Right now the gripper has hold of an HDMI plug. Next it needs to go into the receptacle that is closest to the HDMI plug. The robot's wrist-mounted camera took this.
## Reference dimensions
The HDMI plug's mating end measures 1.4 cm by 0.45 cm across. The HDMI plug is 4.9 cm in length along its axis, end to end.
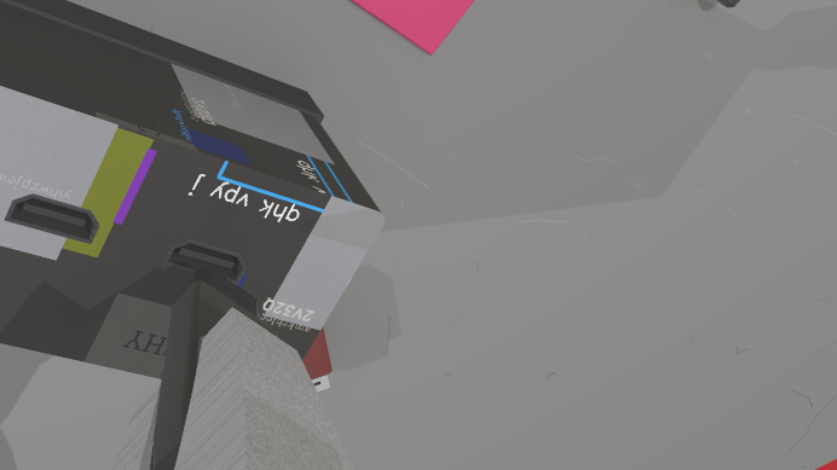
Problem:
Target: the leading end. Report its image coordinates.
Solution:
(226, 291)

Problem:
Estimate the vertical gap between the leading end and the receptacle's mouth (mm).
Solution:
12.0 mm

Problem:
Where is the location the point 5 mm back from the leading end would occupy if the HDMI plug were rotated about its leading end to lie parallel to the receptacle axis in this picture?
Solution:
(233, 308)

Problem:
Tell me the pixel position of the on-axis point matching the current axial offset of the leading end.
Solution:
(222, 298)

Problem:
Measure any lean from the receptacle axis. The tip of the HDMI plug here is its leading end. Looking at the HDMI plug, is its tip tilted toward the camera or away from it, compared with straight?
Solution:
away

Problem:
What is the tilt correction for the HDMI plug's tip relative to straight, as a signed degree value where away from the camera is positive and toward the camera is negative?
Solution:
-8°

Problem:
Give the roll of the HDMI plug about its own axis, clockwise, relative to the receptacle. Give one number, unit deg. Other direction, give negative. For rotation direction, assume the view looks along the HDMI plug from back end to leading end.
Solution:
12

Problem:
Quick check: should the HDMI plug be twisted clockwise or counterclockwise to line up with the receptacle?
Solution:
counterclockwise

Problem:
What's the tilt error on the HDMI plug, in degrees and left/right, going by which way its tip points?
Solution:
13° right

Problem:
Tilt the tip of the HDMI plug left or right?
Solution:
Left

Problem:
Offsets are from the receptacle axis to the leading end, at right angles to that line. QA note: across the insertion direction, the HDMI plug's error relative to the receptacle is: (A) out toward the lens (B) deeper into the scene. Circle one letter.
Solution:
A

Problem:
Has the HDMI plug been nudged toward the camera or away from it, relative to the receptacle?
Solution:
Toward it

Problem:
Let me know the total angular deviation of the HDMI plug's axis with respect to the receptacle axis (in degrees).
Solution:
15 deg

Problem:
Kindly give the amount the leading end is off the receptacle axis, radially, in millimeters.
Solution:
1.5 mm
